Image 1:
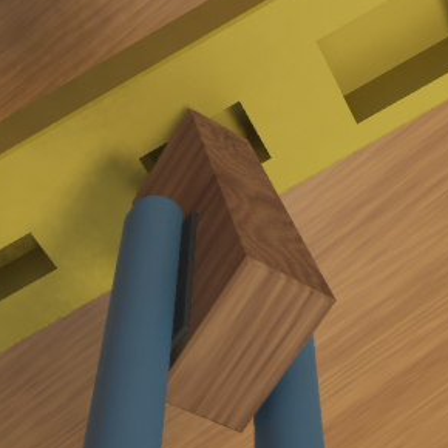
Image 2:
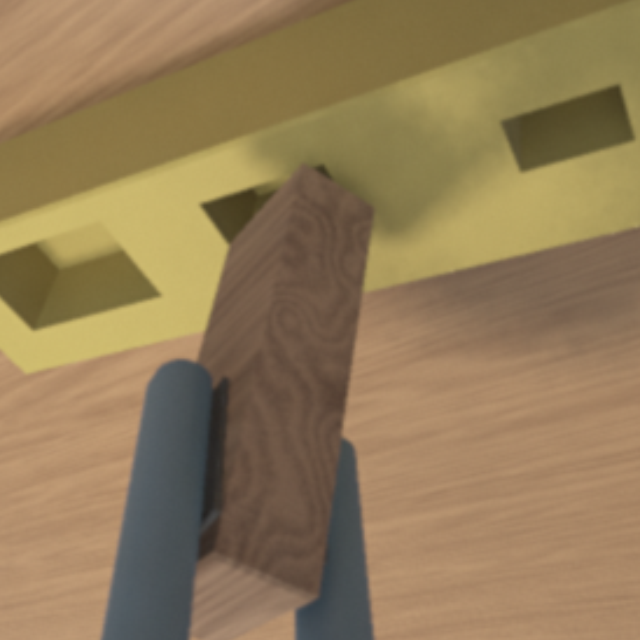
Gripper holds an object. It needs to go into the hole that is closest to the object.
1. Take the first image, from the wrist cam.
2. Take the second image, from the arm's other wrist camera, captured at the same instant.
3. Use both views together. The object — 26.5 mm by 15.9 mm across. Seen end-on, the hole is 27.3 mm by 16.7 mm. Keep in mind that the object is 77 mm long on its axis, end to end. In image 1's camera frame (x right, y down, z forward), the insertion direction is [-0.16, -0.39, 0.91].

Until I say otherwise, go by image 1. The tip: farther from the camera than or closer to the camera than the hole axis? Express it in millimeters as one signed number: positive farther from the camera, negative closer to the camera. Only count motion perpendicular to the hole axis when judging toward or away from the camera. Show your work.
Image 1: tip at [189, 170], hole at [205, 158]
Image 2: tip at [299, 225], hole at [279, 216]
Let g be the gap along the axis, d the offset away from image 1's camera, and s the offset to the right in image 1
s ≈ -4.6 mm
In image 1 it looks 1.3 mm out along the axis: 0.35 g + 0.93 d + 0.03 s = 1.3
In image 2 it looks 0.7 mm out along the axis: 0.69 g - 0.65 d + 0.32 s = 0.7
Solving: g = 3.4 mm, d = 0.3 mm
So: +0.3
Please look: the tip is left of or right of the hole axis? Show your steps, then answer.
Tip at [189, 170], hole at [205, 158]
Gap along the axis ≈ 3.5 mm
Pushed straight in, it lands at [187, 165]
Its miss has a component of 19.5 px left
Scale that way ≈ 4.2 px/mm
Offset = 19.5 / 4.2 = 4.6 mm
So: Left
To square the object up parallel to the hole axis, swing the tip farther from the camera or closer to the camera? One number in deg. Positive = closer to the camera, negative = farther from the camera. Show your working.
If it were straight, the object would be seen about 21° from end-on
It's seen about 21° from end-on
Its back end leans 21 - 21 = 0°
So: 0
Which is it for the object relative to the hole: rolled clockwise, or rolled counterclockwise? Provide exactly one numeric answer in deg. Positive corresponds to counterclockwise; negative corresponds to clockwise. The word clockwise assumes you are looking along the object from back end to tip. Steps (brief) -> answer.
Across its tip, its midline runs from [162, 213] to [217, 125]
Matched to the hole, that would run from [142, 196] to [236, 143]
So it's rolled about 29° counterclockwise
So: +29
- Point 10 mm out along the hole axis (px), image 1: [211, 173]
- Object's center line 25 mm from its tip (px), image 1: [202, 212]
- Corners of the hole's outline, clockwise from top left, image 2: [198, 203], [323, 163], [361, 228], [240, 262]
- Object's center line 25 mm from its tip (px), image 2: [278, 324]
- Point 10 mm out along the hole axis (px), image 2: [270, 252]
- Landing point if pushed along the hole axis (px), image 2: [302, 212]
